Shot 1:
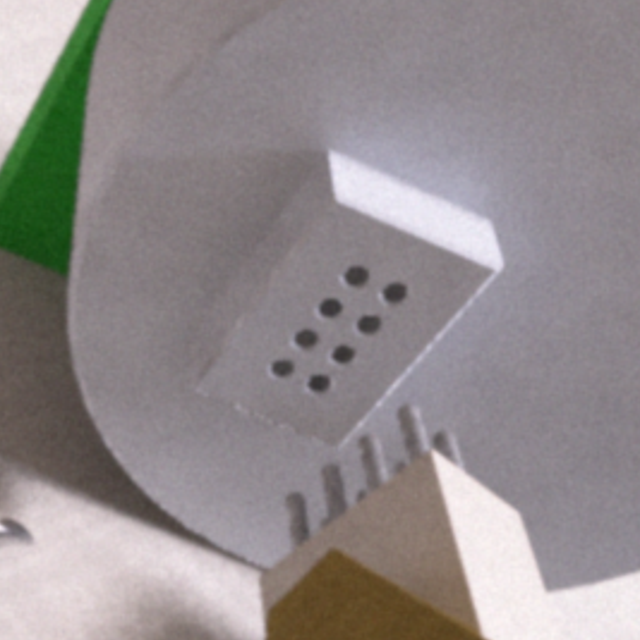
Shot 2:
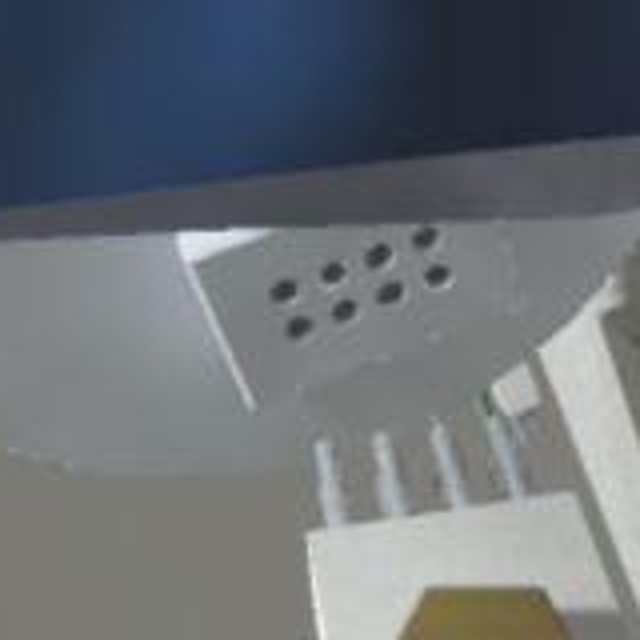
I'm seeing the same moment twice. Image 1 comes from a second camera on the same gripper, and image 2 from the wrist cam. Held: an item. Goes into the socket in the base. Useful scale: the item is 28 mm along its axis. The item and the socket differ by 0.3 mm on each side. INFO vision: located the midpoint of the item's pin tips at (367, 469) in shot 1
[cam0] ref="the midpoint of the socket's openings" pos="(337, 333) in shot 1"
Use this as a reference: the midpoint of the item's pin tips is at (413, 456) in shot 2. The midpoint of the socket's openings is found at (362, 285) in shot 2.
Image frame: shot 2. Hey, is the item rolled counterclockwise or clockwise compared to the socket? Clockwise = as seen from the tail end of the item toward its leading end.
Clockwise
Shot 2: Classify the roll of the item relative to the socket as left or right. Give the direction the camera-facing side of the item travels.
Right
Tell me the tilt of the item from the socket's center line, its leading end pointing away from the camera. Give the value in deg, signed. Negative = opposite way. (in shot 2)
-1
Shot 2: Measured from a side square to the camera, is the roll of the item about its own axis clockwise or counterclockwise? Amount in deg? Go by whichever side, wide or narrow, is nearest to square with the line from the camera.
Clockwise, 10°
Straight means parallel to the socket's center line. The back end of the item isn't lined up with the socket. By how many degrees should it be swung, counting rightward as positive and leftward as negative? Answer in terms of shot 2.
+5°
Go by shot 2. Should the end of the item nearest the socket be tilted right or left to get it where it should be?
left
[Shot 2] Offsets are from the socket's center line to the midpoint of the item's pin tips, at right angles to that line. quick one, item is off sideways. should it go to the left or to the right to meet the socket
to the right
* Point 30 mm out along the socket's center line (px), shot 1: (373, 603)
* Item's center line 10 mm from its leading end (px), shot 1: (386, 560)
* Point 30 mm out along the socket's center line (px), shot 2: (492, 593)
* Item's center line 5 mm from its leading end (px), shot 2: (429, 515)
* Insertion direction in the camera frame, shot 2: [-0.32, -0.58, 0.75]
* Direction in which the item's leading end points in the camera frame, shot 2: [-0.24, -0.62, 0.74]
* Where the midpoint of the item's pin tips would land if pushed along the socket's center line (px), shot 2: (347, 290)
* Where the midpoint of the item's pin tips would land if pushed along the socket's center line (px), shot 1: (345, 323)
